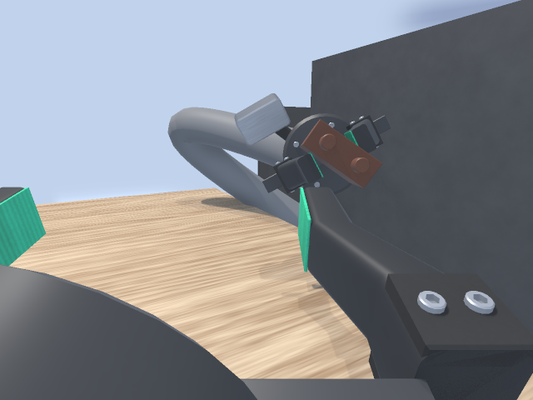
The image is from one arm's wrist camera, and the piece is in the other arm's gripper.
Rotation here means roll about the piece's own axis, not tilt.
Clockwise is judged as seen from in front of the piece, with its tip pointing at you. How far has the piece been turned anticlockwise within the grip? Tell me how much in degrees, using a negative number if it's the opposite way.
+27
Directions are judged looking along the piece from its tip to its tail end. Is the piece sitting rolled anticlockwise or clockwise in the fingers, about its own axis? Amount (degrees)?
anticlockwise, 27 degrees
